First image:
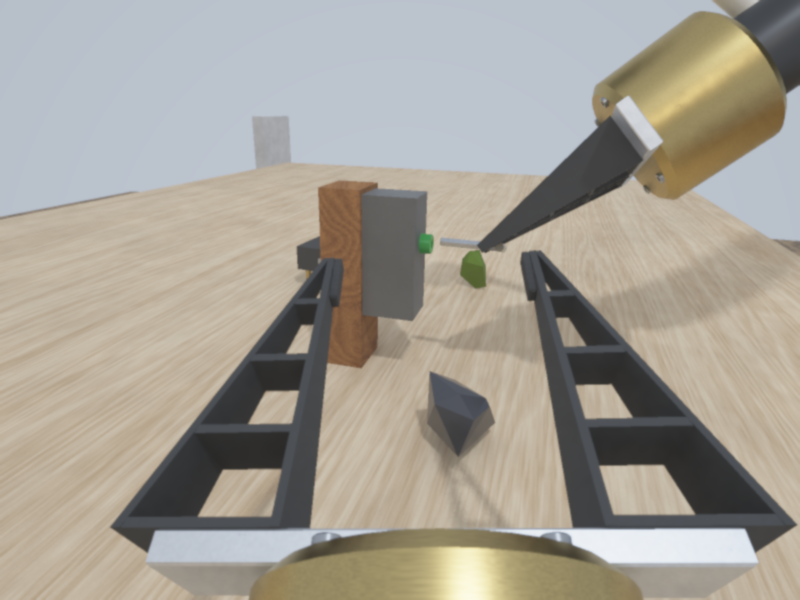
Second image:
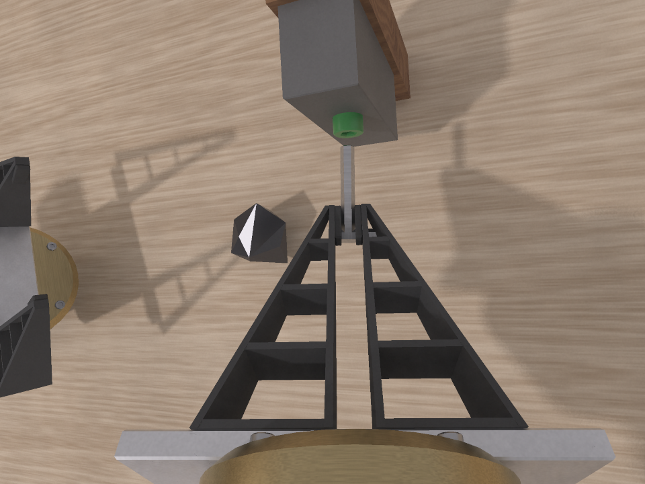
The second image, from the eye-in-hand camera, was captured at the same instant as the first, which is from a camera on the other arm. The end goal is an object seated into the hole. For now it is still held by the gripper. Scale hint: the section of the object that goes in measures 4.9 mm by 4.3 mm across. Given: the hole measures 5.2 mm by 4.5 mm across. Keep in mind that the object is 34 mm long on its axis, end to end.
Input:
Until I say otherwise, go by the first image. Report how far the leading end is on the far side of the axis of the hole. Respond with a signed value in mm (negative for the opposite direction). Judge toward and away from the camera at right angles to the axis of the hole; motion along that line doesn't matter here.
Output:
-0.7
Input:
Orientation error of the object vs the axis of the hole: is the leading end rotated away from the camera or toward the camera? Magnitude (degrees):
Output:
Away, 3°
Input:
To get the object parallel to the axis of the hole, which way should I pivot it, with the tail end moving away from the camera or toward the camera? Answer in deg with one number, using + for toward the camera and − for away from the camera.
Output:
-3
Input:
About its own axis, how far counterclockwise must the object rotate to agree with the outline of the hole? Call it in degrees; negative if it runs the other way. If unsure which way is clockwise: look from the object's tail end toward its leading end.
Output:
16
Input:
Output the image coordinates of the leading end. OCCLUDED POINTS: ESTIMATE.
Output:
(440, 241)
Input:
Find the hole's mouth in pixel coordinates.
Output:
(432, 244)
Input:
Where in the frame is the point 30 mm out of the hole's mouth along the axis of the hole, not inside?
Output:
(488, 249)
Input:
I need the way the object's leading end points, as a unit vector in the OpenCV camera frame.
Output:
[-0.95, -0.13, 0.30]
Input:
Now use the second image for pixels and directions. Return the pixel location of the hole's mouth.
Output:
(348, 134)
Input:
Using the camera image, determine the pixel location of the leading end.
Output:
(347, 146)
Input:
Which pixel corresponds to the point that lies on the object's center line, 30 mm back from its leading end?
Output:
(348, 232)
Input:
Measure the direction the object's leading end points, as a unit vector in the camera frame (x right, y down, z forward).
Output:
[-0.01, -1.00, 0.02]
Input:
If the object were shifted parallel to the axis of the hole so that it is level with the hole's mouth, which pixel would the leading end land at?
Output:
(346, 132)
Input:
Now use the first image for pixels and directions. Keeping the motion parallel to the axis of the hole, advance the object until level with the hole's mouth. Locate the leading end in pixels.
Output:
(432, 240)
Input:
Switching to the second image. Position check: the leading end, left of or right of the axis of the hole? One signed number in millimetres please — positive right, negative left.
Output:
-0.7
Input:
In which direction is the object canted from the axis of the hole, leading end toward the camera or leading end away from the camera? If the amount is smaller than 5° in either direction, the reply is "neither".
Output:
neither
